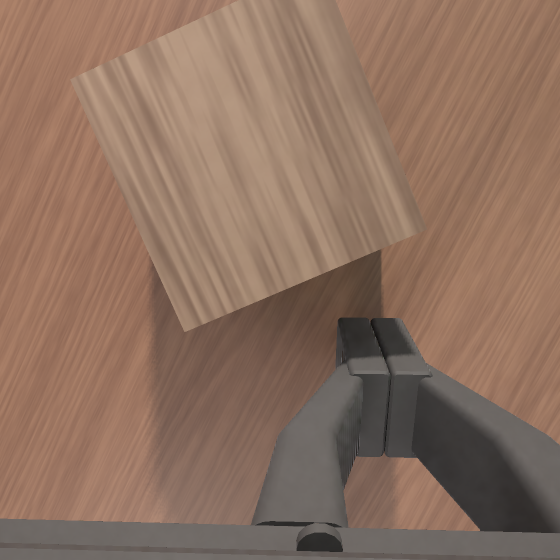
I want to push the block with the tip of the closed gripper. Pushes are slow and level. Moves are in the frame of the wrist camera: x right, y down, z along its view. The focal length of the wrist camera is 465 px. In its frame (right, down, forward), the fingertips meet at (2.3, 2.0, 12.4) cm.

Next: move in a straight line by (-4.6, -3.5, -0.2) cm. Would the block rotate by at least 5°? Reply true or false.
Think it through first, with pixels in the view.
The push goes from (367, 353) to (193, 223).
In the view, it goes mostly left.
The center of mass is at (258, 171). Projected to the push's height, it's at (261, 177).
The push's line passes below the center of mass.
Pushing left, below the center of mass, turns it clockwise.
Answer: true

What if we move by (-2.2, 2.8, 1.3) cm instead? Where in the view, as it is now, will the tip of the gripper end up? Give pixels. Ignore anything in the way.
(285, 442)
